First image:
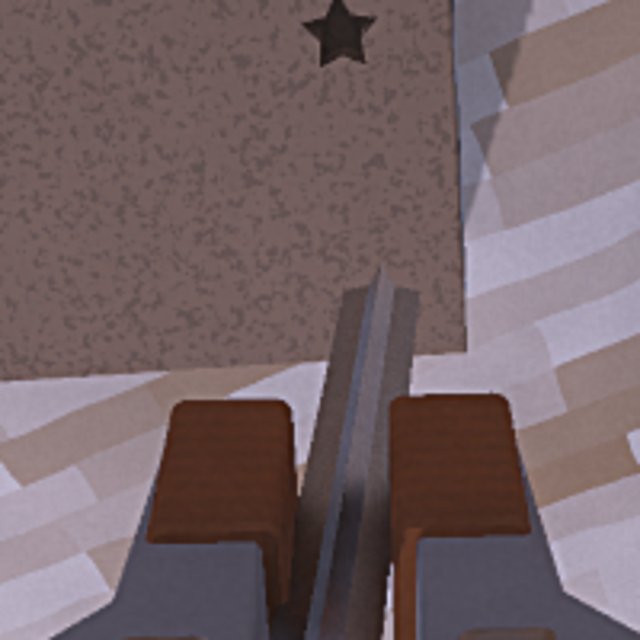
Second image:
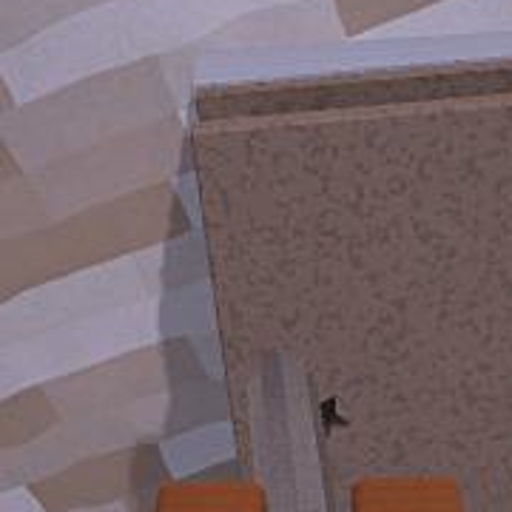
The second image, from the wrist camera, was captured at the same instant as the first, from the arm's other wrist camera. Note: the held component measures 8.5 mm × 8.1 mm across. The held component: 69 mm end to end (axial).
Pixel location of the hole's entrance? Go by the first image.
[340, 33]

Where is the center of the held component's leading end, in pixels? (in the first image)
[382, 300]

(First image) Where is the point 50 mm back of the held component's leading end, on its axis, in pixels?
[342, 555]

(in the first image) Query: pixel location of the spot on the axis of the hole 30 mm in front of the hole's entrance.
[329, 120]

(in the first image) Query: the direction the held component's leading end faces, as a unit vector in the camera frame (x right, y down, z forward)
[0.07, -0.57, 0.82]

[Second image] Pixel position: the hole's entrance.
[320, 419]

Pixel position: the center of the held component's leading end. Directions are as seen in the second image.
[280, 369]

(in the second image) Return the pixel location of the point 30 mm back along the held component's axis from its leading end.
[296, 501]

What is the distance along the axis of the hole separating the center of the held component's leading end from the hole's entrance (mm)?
26.9 mm

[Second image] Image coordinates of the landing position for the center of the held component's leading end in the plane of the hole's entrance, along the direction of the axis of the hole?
[280, 284]

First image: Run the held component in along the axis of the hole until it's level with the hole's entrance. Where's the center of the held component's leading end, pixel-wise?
[385, 206]

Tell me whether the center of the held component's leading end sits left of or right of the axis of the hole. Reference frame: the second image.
left

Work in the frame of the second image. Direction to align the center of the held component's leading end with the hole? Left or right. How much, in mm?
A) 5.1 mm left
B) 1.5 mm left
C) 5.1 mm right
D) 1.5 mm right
C

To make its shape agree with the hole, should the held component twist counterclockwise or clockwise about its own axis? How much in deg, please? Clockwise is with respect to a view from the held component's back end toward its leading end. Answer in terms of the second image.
counterclockwise, 3.3°

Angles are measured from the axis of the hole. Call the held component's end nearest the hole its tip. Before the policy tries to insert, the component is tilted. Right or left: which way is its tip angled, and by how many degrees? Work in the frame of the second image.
Left, 3.1 degrees

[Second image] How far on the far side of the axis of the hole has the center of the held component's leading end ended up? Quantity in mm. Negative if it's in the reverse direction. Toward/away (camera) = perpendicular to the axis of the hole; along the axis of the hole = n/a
-21.3
